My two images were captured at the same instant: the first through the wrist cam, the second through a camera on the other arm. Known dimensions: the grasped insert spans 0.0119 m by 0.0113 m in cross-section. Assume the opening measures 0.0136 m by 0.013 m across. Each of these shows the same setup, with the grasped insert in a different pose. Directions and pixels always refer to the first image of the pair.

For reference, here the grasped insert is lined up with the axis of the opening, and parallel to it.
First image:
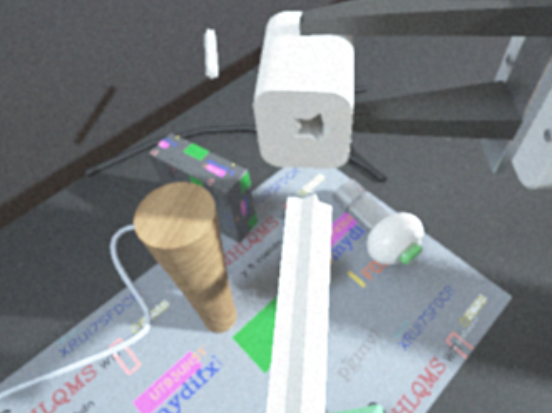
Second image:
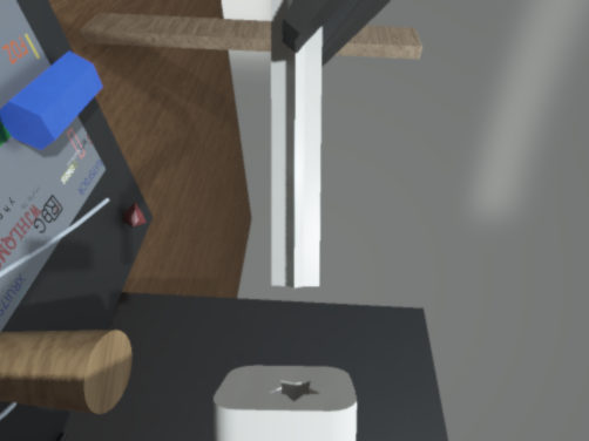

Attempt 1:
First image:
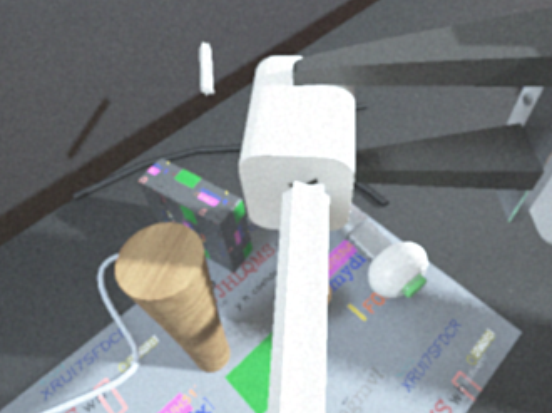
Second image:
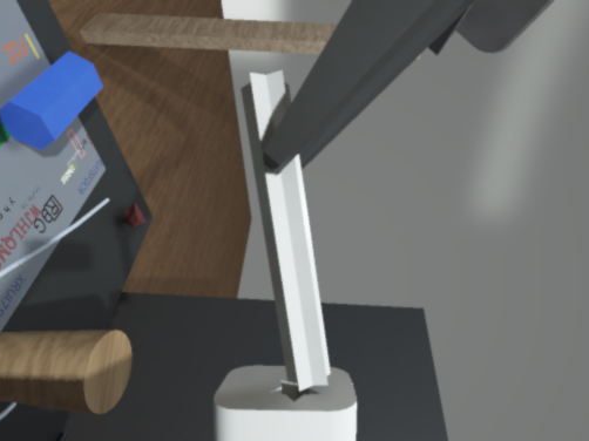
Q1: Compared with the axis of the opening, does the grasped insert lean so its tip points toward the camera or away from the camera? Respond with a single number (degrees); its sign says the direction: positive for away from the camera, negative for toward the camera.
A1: -8.7
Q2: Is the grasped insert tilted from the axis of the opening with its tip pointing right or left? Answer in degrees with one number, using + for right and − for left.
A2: -1.5
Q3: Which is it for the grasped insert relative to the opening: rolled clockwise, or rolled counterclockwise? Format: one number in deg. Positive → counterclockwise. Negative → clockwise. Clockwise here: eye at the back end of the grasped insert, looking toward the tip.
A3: -26.4
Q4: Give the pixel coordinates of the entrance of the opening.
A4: (308, 192)

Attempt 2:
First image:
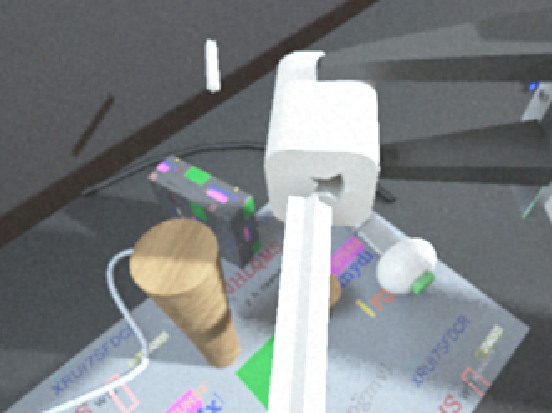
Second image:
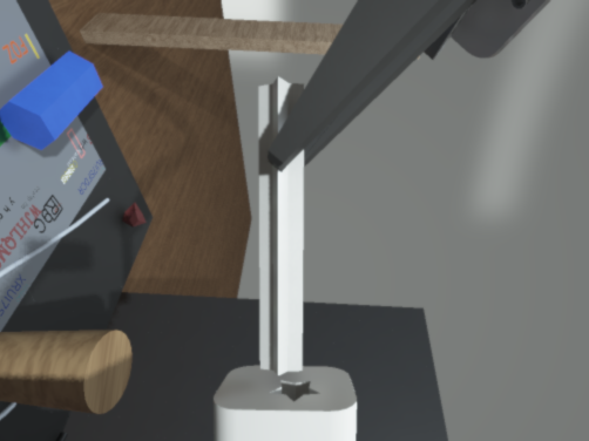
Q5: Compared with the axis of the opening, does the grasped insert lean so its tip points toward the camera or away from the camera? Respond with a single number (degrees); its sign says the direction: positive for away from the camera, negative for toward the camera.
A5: 0.0
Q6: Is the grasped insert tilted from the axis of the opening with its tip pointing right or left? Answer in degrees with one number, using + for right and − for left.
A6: 0.0
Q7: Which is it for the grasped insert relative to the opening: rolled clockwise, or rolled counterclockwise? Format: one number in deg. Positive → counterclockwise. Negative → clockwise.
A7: -5.6
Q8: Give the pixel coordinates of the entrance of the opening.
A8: (331, 187)
